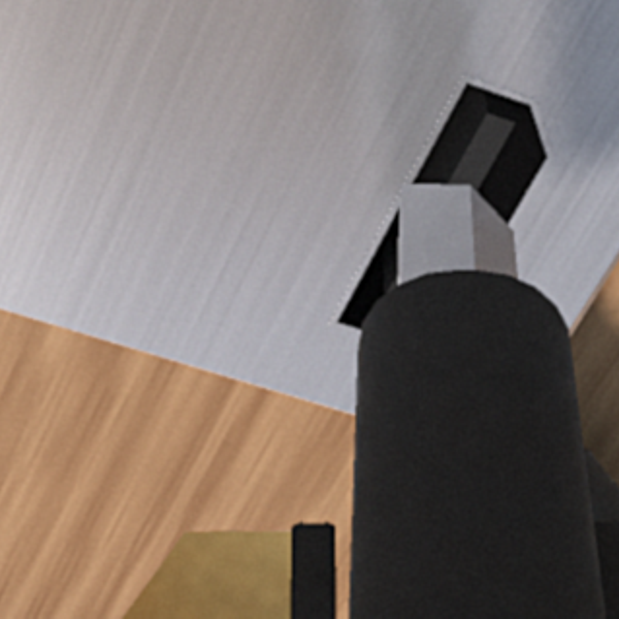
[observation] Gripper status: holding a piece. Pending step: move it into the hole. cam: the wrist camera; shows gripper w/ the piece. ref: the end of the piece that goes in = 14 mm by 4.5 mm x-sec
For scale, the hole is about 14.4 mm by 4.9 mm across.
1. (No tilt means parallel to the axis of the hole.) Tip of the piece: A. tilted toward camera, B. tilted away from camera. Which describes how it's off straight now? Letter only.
B
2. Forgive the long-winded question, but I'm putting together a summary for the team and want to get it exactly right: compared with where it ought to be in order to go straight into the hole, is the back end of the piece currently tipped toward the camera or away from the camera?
Toward
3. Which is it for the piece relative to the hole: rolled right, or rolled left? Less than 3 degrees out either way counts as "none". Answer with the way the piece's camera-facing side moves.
Left
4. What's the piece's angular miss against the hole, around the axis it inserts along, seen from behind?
22 degrees counterclockwise
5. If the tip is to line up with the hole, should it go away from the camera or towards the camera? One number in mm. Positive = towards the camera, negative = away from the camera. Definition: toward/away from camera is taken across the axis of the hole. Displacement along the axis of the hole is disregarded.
-1
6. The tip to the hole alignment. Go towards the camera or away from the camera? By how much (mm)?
Away, 1 mm
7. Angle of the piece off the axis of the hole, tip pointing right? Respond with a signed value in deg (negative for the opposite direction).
+2
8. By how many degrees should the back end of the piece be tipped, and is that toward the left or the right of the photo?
2°, toward the right.
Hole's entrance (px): (449, 223)
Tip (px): (452, 326)
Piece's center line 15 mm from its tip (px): (462, 594)
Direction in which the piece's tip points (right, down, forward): [0.03, -0.49, 0.87]
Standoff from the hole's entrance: 8 mm
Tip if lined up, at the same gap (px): (460, 346)
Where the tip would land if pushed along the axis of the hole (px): (440, 204)
